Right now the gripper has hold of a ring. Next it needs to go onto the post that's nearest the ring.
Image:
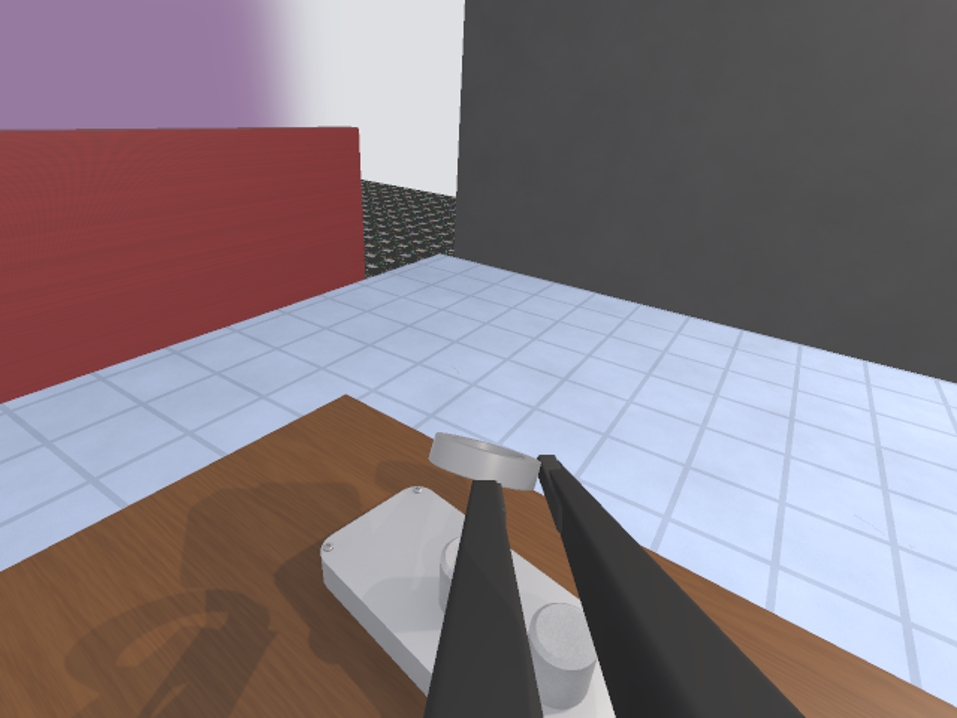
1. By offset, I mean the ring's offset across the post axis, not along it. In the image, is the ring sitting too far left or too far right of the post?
Right
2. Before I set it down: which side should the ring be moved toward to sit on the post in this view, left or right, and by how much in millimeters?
Left, 1.0 millimeters
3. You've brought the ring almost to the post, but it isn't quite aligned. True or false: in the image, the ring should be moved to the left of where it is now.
True
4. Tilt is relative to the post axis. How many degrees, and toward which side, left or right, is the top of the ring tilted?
10 degrees, right
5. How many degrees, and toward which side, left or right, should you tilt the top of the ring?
10 degrees, left
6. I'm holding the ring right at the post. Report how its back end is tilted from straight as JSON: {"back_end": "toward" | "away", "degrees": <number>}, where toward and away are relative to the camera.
{"back_end": "away", "degrees": 32}
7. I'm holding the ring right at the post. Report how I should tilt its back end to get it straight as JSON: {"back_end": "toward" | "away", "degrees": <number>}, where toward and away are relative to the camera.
{"back_end": "toward", "degrees": 32}
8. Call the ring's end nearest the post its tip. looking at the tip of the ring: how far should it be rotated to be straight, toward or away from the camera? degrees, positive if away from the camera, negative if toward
+32°
